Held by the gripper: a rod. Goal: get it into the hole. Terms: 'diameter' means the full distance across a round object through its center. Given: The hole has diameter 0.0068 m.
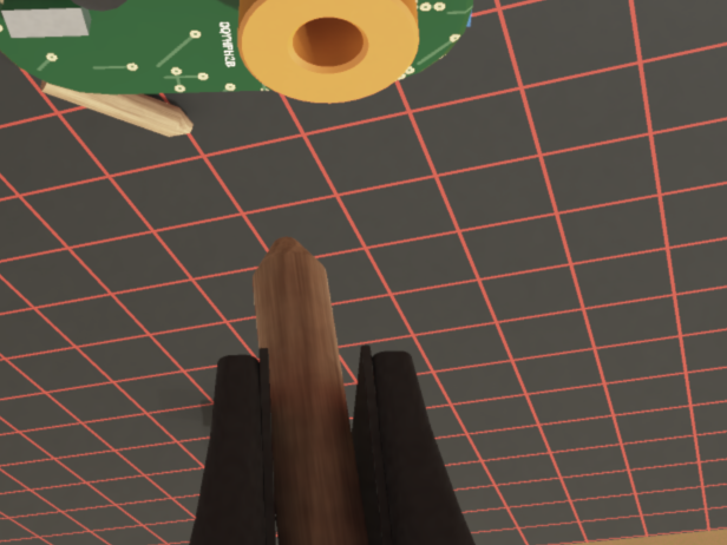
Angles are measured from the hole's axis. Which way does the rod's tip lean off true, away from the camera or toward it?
Away

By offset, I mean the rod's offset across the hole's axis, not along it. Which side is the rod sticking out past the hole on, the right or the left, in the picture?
left

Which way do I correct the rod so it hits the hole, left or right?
right

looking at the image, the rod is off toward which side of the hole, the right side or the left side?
the left side

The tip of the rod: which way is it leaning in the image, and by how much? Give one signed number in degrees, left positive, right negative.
6.5°

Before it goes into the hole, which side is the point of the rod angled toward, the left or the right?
It's angled toward the left.

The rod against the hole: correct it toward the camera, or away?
toward the camera

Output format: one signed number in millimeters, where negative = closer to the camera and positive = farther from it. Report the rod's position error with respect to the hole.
1
